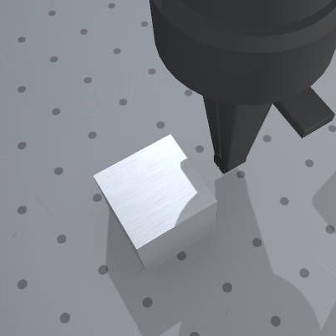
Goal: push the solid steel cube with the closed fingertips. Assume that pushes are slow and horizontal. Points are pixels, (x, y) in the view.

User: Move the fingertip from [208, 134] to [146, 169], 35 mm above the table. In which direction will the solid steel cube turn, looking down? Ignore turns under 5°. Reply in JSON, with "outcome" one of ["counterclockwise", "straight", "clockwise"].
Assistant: {"outcome": "counterclockwise"}
